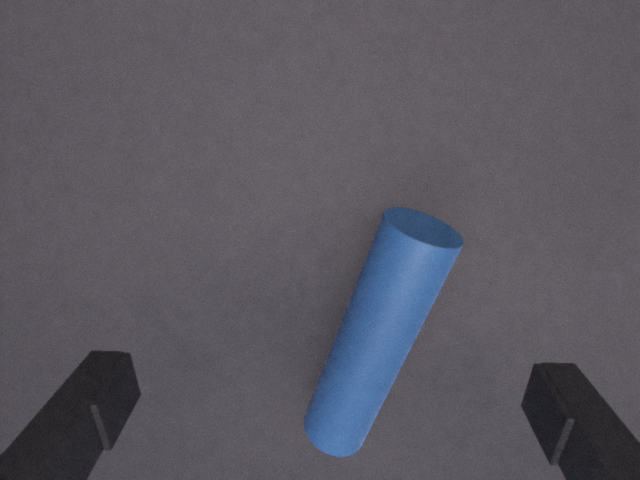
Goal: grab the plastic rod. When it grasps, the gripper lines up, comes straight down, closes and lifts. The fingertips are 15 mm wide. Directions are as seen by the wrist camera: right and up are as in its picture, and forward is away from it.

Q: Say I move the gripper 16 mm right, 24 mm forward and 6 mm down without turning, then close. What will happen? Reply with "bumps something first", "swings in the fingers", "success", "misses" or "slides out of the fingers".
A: misses

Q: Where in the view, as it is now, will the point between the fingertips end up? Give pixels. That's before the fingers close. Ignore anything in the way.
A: [379, 373]

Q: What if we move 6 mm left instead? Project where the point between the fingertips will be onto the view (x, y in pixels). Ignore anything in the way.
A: [306, 378]

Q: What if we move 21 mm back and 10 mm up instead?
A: [331, 365]

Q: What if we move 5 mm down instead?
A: [328, 399]
